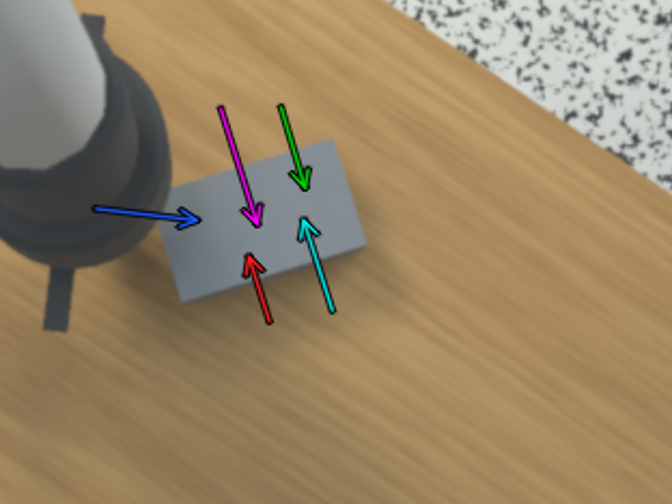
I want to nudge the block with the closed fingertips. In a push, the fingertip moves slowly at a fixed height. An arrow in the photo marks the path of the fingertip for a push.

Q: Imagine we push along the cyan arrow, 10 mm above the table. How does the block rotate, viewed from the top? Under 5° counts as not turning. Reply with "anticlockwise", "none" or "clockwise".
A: anticlockwise
